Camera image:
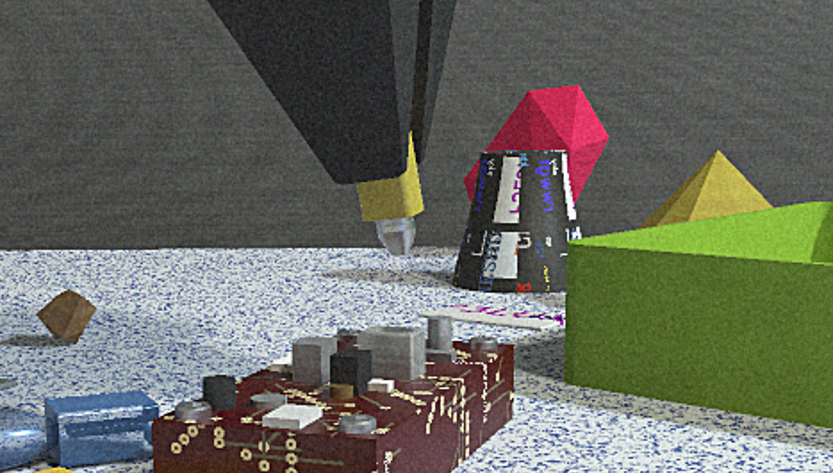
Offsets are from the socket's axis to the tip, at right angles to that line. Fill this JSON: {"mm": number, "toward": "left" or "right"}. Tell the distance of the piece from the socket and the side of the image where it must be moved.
{"mm": 1.8, "toward": "left"}
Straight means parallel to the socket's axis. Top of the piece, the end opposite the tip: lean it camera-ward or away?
Away
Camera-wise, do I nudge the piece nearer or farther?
nearer
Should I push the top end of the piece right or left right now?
Right
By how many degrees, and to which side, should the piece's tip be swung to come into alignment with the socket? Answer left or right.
10 degrees, left
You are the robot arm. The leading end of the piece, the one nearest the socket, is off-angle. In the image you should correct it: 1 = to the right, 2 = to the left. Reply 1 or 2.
2
